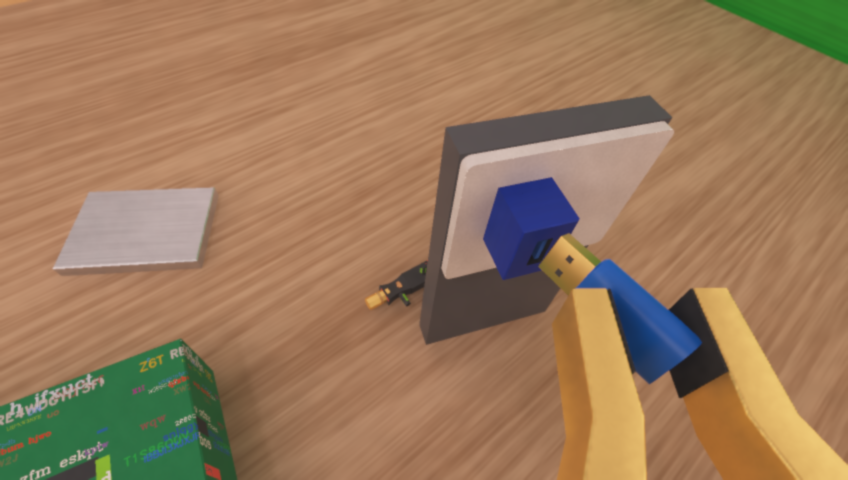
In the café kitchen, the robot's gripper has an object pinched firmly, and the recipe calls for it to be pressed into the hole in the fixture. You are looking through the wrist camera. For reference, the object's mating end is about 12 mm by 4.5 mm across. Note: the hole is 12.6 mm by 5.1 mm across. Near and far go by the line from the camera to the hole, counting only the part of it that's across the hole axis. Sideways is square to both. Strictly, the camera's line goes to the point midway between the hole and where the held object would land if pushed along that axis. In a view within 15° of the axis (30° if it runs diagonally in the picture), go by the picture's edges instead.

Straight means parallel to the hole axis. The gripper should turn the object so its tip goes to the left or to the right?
So the tip goes to the right.
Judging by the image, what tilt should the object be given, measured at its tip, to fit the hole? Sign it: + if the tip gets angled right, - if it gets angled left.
16°
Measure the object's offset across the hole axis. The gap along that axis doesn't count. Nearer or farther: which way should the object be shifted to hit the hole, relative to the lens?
Farther
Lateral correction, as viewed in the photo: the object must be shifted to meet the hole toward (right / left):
Left
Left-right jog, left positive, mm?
3.6 mm
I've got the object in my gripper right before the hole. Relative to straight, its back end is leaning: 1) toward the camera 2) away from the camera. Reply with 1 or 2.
2
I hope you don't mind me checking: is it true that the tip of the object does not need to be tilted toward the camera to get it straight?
Yes
